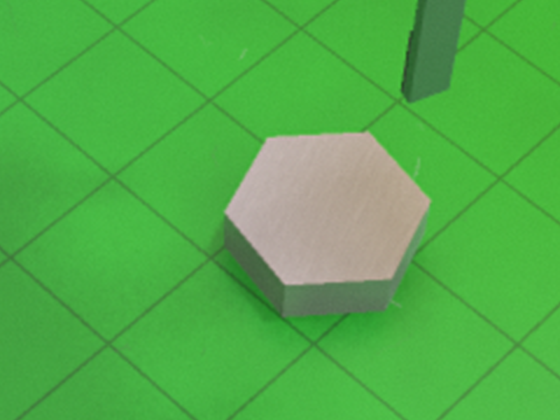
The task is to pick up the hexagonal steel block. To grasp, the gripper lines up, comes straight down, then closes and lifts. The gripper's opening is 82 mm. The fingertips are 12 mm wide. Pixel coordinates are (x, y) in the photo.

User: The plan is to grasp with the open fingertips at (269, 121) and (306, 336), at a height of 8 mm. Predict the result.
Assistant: It's held firmly, and lifts cleanly.
